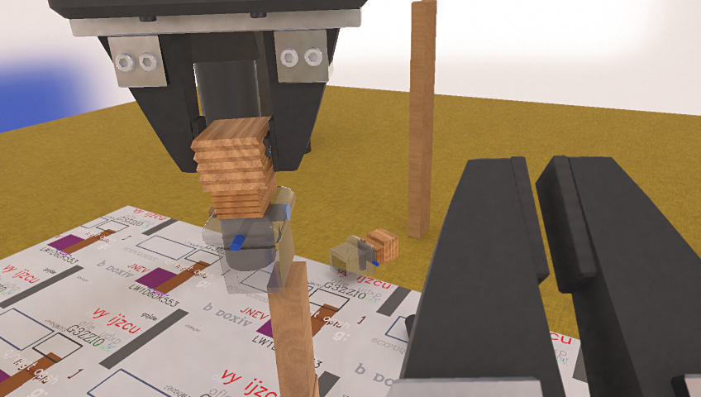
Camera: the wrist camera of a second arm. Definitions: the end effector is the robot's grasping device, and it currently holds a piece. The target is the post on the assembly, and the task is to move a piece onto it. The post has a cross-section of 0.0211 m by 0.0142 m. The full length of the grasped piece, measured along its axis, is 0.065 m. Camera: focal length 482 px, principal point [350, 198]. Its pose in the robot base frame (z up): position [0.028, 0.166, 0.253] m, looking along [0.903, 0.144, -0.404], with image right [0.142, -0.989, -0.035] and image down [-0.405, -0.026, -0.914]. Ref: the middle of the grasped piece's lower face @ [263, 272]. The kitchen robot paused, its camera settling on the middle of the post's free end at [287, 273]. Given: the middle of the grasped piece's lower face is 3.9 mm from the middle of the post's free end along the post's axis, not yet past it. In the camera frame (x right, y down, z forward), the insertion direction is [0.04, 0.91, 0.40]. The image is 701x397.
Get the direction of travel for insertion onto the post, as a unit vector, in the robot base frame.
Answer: [0.00, 0.00, -1.00]
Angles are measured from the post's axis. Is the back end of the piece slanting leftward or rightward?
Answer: It slants leftward.
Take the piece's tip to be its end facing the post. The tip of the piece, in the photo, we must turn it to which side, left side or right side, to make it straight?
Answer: left
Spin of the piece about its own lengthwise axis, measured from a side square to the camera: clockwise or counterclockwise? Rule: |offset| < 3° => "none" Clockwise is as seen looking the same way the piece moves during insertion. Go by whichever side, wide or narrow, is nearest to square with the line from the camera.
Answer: Clockwise
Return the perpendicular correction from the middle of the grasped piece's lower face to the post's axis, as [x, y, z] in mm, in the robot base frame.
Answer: [5.4, -8.8, 0.0]
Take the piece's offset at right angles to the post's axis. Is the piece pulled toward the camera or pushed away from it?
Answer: pulled
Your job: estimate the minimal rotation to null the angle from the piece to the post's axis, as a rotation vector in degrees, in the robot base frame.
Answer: [3, 3, 0]
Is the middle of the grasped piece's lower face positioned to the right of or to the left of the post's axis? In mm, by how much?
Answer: Left, 10.1 mm
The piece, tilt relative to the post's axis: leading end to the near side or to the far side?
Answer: Far side
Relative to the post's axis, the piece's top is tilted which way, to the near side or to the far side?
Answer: Near side
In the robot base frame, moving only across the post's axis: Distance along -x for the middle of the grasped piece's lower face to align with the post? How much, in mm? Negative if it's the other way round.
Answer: -5.4
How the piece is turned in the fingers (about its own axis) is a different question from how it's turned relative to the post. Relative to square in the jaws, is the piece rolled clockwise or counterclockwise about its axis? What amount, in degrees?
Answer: Clockwise, 1°
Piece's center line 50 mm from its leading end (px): [241, 164]
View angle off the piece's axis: 57°
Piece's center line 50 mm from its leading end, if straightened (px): [249, 162]
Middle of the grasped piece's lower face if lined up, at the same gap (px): [286, 266]
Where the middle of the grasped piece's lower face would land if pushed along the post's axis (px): [264, 279]
